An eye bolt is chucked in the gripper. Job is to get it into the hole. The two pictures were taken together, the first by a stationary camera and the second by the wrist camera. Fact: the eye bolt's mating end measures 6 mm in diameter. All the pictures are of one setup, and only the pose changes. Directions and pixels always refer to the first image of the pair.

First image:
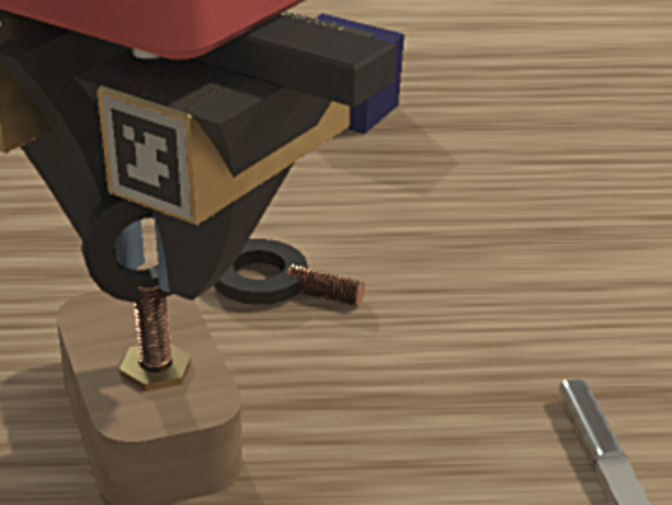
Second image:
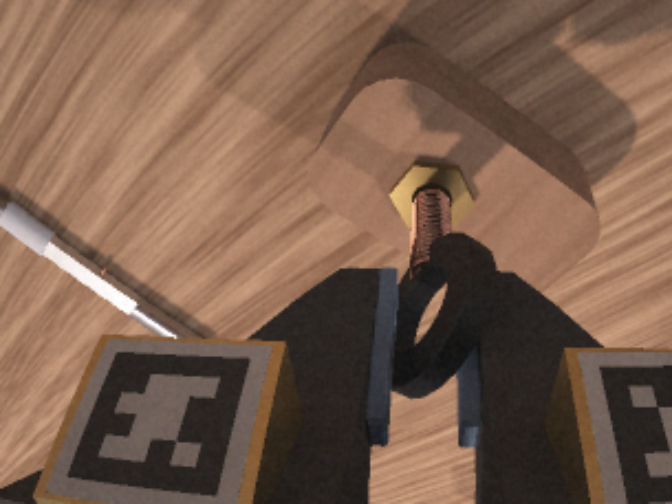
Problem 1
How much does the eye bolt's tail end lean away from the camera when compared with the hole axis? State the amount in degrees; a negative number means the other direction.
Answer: 2
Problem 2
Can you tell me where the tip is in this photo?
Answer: (155, 358)

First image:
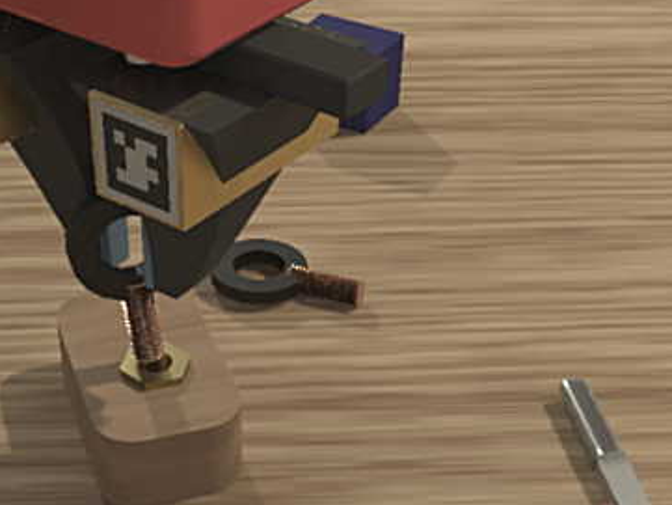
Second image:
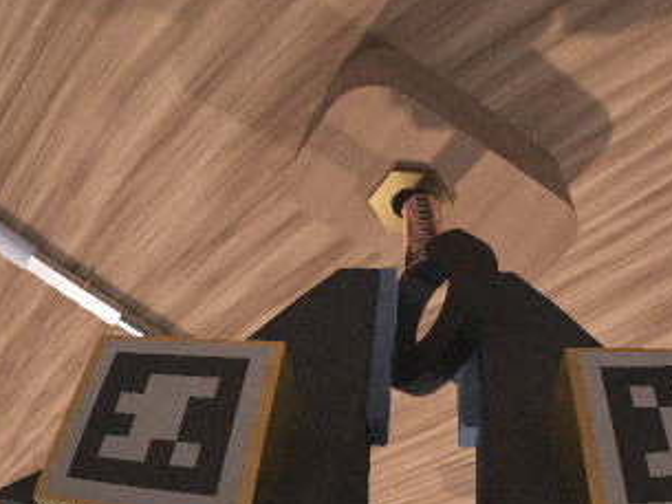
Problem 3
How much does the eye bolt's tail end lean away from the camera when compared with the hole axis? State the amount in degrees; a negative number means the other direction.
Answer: 1
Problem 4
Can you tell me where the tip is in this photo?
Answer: (148, 353)

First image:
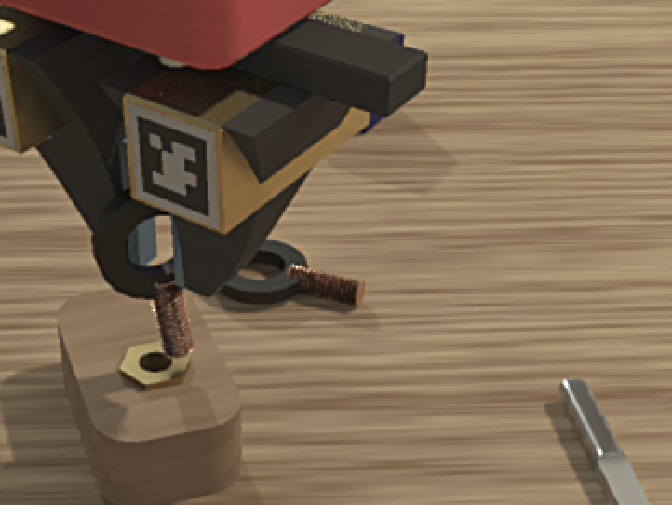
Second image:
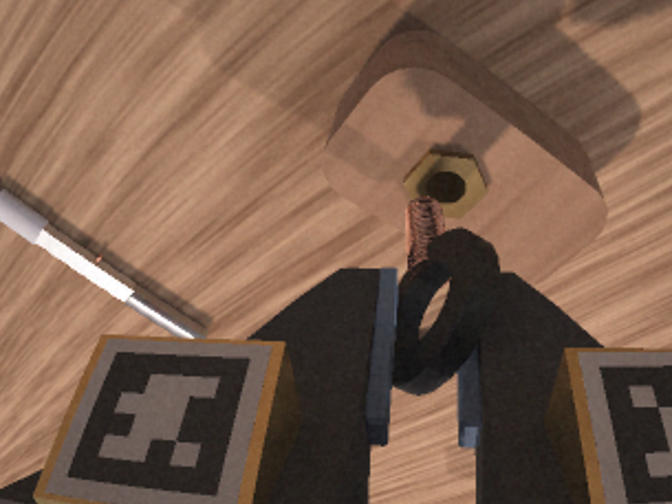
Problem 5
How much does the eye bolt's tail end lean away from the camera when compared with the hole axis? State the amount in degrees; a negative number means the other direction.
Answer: -3
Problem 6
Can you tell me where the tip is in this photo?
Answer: (178, 348)

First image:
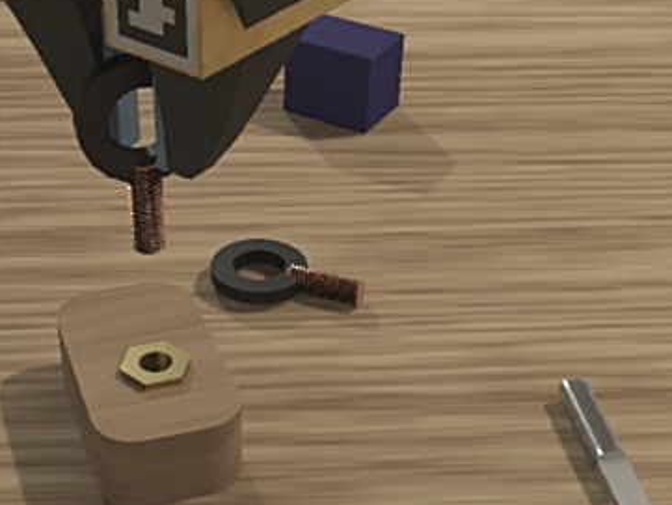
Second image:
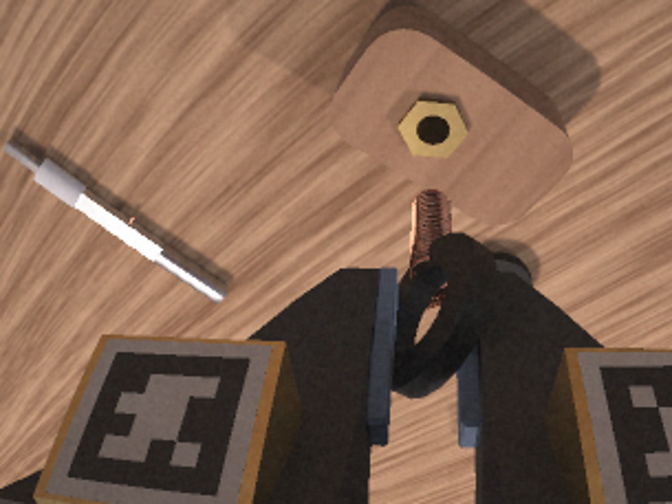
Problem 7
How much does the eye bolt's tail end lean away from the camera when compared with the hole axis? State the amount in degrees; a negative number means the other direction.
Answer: 0
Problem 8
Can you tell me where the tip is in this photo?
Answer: (148, 246)
